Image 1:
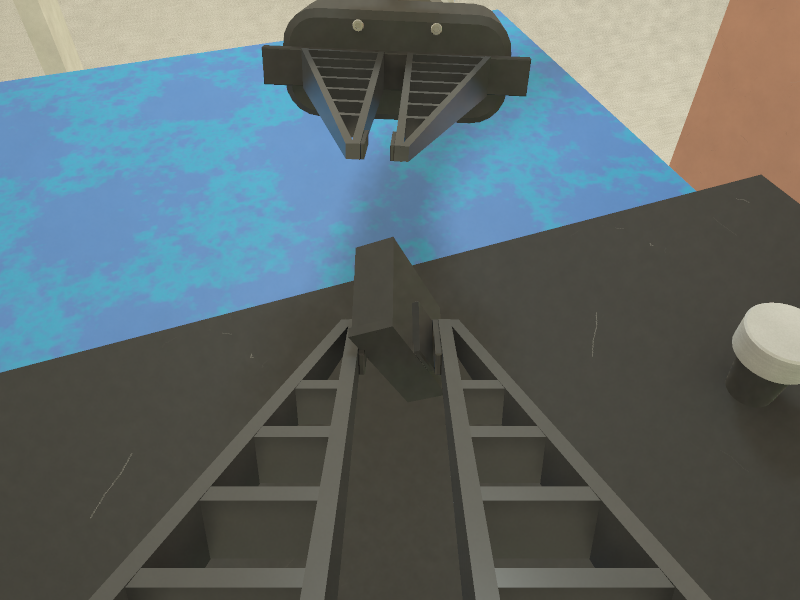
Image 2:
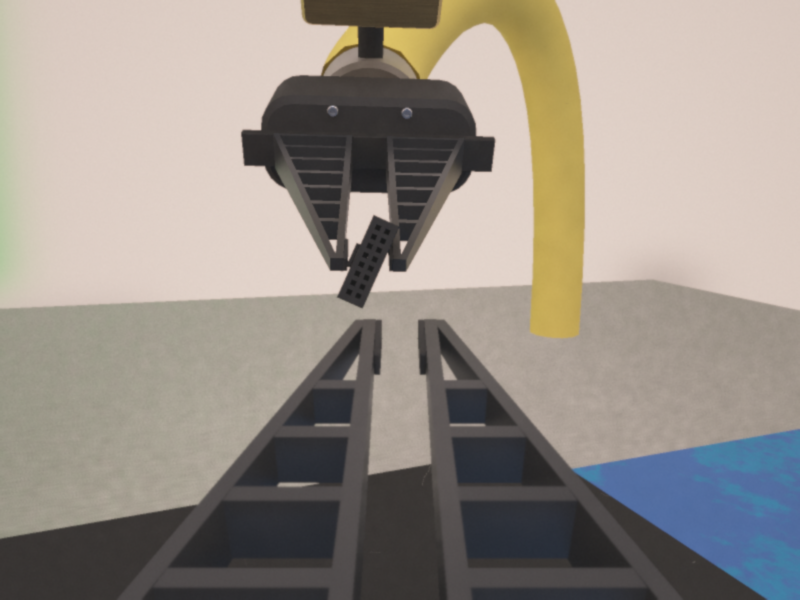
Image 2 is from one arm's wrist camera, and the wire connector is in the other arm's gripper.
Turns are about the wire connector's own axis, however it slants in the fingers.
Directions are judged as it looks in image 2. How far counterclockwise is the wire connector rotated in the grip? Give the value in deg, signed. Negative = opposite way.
-23
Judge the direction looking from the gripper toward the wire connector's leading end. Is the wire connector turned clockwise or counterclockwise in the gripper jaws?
Counterclockwise
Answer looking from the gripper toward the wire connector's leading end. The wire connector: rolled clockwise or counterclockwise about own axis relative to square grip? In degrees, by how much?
Counterclockwise, 23°
